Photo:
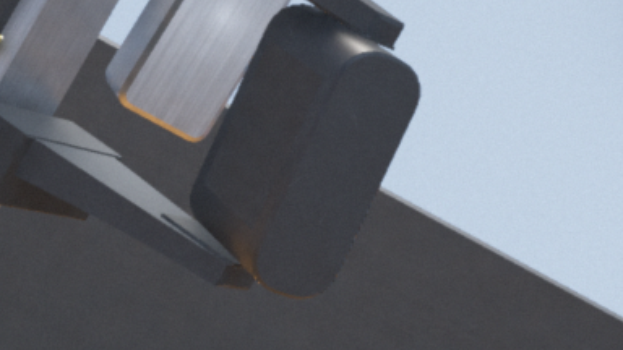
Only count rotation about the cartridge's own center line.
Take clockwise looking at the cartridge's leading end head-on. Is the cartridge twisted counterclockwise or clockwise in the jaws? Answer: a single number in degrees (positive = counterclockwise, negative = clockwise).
5

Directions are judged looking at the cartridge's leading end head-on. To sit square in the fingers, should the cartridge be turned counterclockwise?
No
